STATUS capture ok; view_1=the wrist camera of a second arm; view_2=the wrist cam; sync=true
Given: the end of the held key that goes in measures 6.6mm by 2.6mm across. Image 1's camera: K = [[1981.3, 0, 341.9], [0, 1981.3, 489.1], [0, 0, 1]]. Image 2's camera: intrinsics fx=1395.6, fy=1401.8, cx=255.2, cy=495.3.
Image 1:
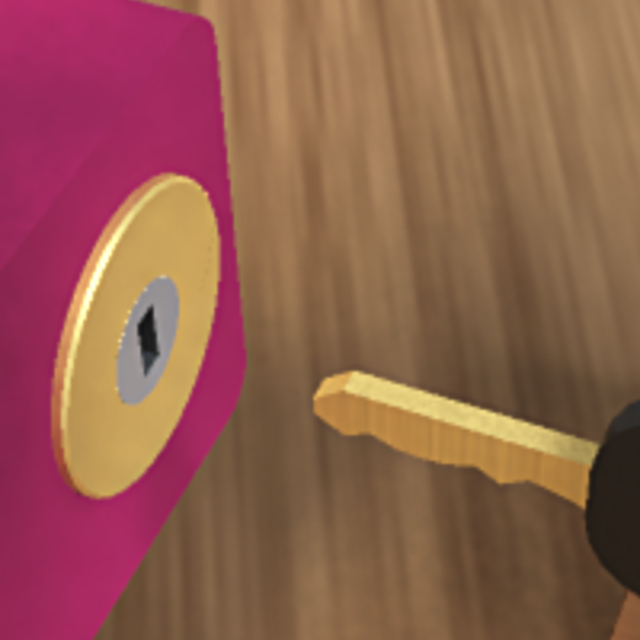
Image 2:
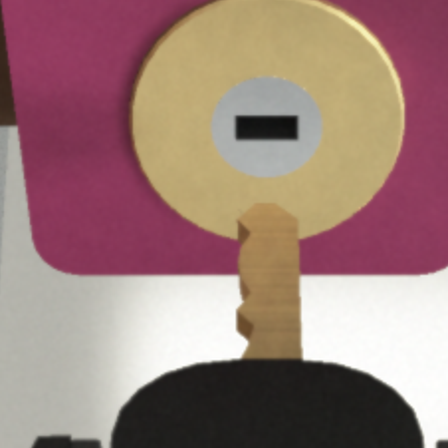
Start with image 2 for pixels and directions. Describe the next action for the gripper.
It's lined up and straight, so push it straight in.
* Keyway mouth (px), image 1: [148, 340]
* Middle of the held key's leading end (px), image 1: [319, 395]
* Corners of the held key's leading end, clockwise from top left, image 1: [324, 378], [325, 393], [314, 412], [313, 398]
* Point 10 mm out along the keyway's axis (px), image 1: [244, 370]
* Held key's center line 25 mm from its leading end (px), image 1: [579, 475]
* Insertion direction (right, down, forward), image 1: [-0.92, -0.29, 0.27]
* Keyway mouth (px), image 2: [266, 128]
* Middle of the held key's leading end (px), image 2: [265, 213]
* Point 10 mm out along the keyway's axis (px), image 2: [267, 175]
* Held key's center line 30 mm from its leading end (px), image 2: [266, 400]
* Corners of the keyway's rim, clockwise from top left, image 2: [235, 115], [298, 115], [297, 140], [235, 140]
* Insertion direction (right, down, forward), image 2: [0.00, -0.69, 0.72]
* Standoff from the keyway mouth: 17.6 mm
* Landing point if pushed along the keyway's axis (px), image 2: [264, 127]
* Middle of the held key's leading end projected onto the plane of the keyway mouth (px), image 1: [148, 343]

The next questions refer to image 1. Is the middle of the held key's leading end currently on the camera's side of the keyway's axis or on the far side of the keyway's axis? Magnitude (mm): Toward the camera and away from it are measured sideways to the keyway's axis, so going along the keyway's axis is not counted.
Far side, 0.2 mm

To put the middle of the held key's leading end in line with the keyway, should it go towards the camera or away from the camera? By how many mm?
Towards, 0.2 mm
